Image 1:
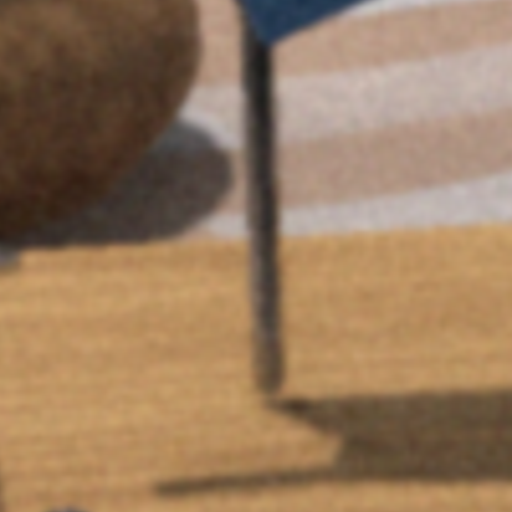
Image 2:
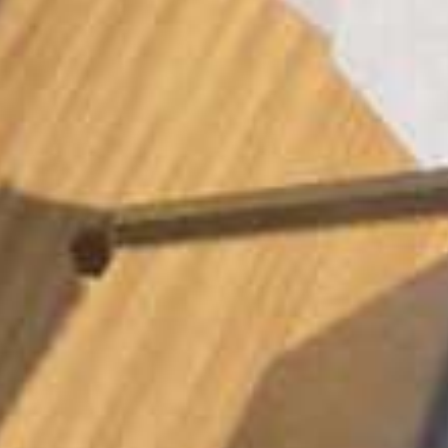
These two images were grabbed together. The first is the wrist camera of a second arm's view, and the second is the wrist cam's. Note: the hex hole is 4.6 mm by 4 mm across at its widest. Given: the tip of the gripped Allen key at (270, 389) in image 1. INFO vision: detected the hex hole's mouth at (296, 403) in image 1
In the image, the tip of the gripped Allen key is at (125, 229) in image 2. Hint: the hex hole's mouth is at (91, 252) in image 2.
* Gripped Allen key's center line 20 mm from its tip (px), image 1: (263, 208)
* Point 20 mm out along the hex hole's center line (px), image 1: (296, 229)
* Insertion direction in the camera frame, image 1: [0.00, 0.85, 0.53]
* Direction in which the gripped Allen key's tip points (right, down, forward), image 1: [0.02, 0.91, 0.41]
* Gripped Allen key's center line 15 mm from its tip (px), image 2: (277, 212)
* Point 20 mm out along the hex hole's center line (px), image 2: (275, 205)
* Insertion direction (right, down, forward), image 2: [-0.75, 0.21, 0.63]
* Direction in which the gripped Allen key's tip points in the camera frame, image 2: [-0.83, 0.11, 0.55]
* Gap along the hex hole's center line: 1.4 mm
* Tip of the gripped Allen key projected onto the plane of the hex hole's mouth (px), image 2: (113, 232)
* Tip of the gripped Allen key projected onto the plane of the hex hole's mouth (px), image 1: (270, 401)
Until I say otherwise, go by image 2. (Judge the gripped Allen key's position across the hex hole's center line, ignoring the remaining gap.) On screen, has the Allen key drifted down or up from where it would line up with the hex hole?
Up
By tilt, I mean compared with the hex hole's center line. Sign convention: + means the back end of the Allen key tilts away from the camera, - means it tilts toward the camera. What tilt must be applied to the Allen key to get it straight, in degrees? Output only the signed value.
-5.0
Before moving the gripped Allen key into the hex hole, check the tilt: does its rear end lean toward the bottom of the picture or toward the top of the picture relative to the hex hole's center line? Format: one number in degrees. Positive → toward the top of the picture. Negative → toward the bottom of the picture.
-6.4
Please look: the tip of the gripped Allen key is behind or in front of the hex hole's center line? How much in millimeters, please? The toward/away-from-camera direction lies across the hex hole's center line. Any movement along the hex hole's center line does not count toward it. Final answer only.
2.8 mm behind
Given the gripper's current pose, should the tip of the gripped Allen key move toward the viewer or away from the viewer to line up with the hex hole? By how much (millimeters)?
2.8 mm toward
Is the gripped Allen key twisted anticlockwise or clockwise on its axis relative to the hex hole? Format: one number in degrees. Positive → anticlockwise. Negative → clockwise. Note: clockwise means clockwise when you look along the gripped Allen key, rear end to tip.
1.7
